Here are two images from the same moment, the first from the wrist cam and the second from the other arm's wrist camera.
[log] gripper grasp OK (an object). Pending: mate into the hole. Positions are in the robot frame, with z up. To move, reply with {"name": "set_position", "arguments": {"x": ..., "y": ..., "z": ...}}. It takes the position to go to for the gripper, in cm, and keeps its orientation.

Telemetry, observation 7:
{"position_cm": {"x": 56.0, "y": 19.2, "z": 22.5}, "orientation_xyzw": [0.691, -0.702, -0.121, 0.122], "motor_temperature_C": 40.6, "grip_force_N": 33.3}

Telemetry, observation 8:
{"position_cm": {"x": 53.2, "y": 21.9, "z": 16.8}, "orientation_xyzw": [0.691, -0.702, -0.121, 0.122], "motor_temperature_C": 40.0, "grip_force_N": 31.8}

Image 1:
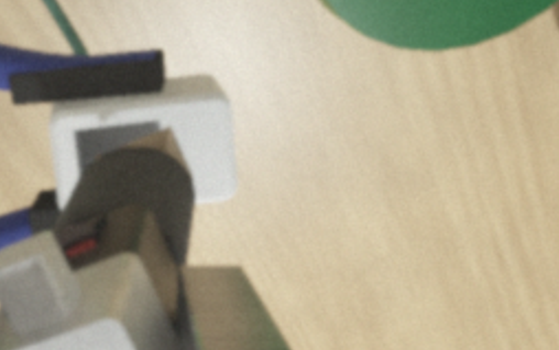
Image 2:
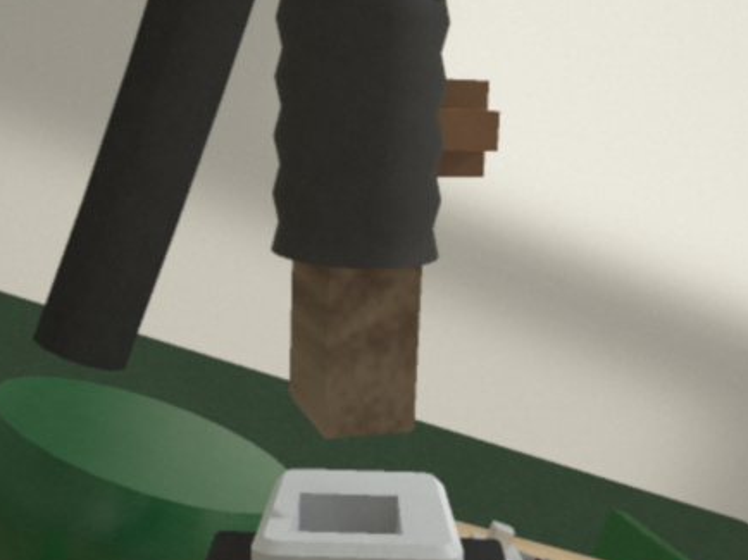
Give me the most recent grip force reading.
31.8 N
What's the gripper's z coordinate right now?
16.8
